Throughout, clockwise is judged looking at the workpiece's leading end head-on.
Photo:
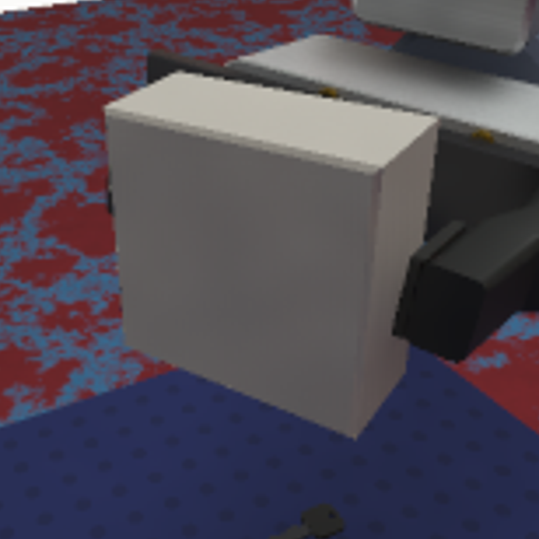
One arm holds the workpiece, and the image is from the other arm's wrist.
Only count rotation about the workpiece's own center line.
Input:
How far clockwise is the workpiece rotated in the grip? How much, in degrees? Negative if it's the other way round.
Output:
-5
